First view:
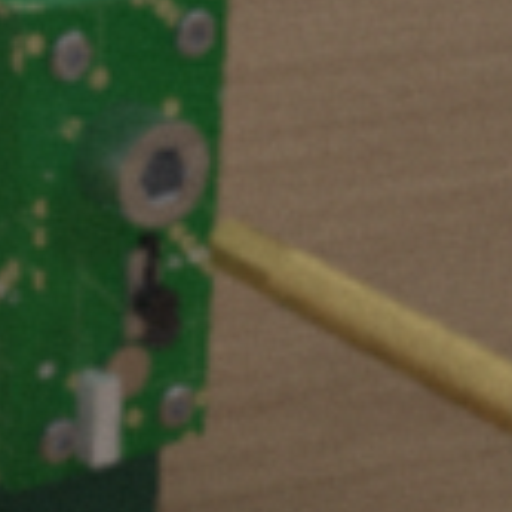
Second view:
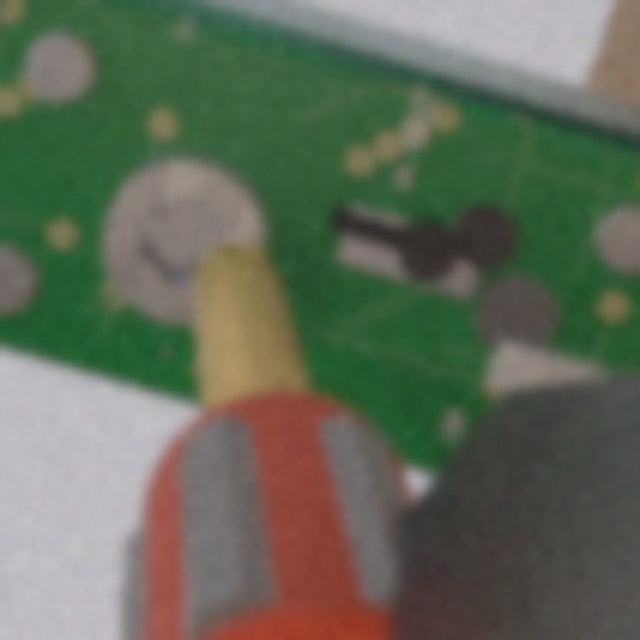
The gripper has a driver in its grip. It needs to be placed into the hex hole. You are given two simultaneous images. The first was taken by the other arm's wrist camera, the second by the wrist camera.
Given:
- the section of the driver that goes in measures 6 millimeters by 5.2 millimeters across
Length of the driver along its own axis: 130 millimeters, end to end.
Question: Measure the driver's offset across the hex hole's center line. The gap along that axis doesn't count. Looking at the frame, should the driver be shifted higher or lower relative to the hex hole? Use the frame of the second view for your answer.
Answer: Higher

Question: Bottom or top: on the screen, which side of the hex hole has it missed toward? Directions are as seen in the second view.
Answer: bottom

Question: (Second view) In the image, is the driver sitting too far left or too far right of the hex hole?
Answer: Right

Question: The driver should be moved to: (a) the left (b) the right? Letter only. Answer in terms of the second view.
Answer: a

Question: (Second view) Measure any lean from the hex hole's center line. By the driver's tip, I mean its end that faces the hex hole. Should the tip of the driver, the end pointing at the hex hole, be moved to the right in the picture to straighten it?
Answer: Yes

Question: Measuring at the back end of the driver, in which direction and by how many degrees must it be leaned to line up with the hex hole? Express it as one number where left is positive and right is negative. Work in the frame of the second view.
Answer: +2.4°

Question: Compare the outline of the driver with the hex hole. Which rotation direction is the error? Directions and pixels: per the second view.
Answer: Clockwise

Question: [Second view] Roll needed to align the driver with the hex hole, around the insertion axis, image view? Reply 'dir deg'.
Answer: ccw 21.2
